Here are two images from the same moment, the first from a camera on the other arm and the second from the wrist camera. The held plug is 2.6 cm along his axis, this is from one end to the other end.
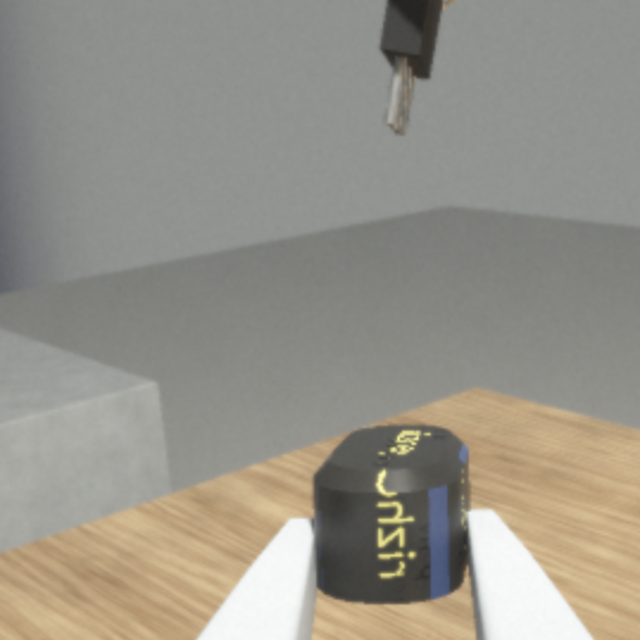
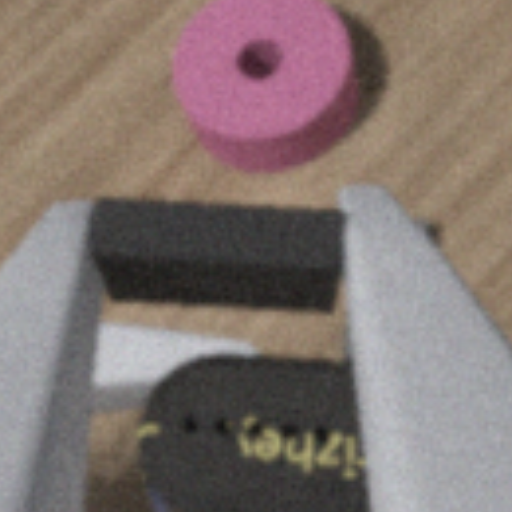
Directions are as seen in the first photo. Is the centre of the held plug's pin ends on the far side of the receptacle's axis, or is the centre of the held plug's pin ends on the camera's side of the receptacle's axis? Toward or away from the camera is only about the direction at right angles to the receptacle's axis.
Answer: camera's side
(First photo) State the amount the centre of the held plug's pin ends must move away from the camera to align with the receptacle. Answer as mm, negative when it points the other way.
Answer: 1.6
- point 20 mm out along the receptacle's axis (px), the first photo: (383,293)
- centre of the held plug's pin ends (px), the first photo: (395,129)
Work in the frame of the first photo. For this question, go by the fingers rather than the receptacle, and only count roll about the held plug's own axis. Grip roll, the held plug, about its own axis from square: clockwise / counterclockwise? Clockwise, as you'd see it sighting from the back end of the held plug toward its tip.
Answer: clockwise
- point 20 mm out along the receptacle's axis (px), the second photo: (250,359)
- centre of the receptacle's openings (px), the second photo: (256,428)
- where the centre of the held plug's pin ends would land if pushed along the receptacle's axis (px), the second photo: (242,447)
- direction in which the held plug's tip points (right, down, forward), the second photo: [0.01, 0.33, 0.95]
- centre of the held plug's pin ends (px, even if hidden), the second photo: (225,299)
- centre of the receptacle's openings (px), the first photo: (388,450)
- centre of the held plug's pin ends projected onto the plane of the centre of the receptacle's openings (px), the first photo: (404,453)
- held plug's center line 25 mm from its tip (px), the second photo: (219,233)
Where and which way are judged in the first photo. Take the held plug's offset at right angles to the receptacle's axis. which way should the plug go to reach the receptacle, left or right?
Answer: left
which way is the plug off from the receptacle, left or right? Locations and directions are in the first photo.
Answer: right
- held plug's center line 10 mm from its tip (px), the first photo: (409,44)
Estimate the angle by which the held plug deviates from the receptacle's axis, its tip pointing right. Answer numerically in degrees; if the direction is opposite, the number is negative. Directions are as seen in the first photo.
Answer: -11.4
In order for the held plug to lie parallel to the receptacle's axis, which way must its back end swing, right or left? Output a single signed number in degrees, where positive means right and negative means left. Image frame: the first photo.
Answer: -11.4
